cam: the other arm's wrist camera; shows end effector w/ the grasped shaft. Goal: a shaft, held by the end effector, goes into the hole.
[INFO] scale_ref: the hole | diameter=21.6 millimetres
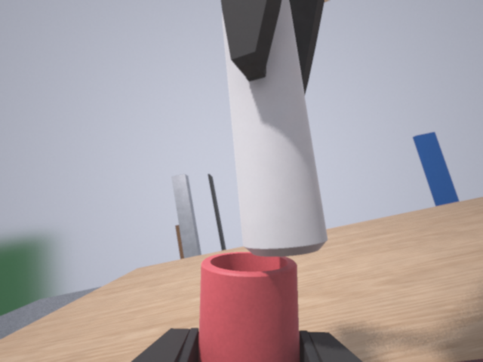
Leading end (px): [285, 250]
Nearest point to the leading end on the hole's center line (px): [248, 244]
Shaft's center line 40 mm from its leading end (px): [266, 99]
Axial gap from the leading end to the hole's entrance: 5 mm
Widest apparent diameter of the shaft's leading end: 68 px
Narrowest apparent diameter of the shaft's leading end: 11 px

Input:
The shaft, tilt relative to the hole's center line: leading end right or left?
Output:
Right

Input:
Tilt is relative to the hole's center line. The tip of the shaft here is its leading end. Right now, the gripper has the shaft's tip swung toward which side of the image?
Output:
Right

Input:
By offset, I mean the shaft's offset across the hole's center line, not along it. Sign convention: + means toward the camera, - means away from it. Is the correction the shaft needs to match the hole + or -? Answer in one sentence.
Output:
The correction is -.

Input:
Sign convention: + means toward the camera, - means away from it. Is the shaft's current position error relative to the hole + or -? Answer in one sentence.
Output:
The error is +.

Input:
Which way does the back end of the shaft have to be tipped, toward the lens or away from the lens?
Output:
Toward the lens

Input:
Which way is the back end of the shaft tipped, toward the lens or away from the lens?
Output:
Away from the lens
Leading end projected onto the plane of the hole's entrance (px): [285, 269]
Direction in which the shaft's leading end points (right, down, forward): [0.10, 0.98, -0.17]
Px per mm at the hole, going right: 3.6

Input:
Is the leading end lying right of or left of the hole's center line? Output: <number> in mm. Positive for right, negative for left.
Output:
9

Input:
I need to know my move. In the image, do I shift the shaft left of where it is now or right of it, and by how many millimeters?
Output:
Left of it, 9 mm
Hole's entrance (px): [248, 260]
